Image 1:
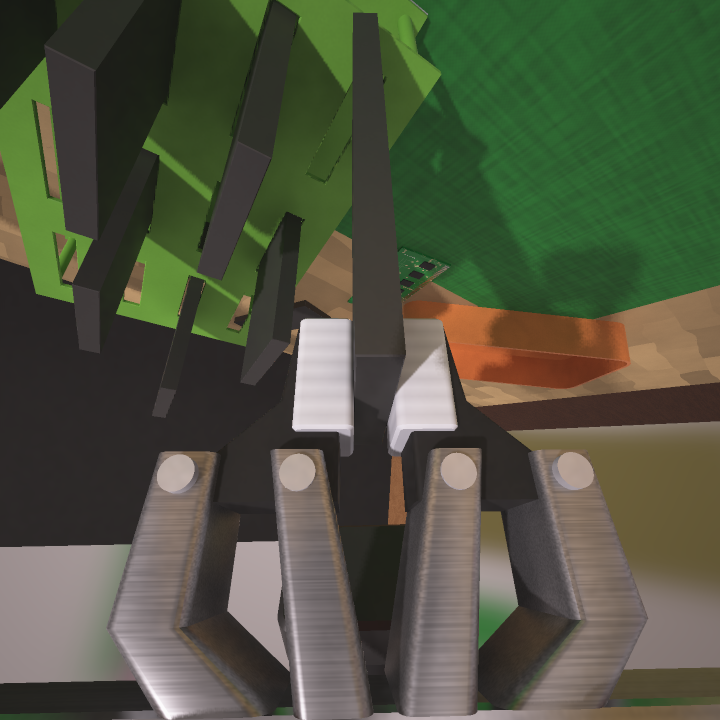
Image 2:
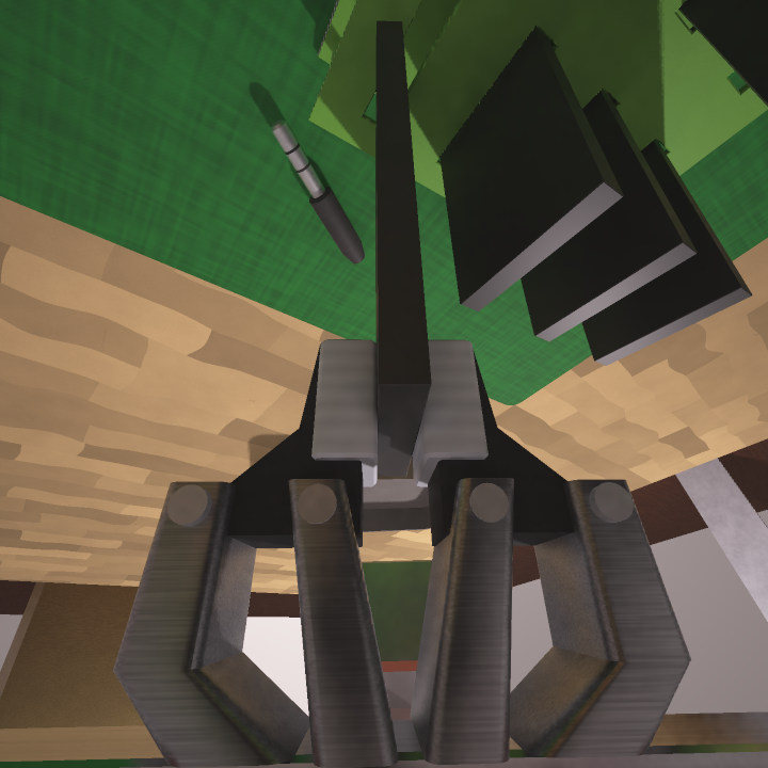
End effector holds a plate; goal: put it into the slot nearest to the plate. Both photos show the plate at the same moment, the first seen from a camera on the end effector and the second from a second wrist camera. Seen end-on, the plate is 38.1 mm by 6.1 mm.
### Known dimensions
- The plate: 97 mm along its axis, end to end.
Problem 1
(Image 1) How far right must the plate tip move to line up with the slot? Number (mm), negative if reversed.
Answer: -6.5

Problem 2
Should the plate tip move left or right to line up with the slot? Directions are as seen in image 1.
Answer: Left

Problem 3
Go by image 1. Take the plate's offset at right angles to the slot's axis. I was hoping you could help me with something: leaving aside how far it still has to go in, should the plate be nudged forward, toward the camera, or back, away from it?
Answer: back

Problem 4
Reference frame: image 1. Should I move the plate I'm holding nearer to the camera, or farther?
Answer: I should move it farther.

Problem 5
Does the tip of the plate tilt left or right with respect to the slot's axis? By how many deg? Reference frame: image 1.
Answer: 0°

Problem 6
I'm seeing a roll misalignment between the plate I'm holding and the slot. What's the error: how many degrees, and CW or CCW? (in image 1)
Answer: 29° CCW

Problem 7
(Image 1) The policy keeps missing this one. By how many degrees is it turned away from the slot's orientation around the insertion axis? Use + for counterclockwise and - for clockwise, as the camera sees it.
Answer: 29°

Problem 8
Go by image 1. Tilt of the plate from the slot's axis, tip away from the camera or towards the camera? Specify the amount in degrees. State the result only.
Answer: 0°
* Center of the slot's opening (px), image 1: (341, 131)
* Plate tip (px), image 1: (362, 96)
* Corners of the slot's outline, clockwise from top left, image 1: (363, 62), (386, 78), (325, 183), (305, 174)
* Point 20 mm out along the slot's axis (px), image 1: (340, 170)
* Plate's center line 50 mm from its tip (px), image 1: (366, 213)
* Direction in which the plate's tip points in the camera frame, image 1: [-0.01, -0.87, 0.49]
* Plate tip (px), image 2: (386, 108)
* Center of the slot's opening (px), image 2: (413, 53)
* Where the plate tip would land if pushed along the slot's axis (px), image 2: (386, 103)
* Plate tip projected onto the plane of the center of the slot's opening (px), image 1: (362, 91)
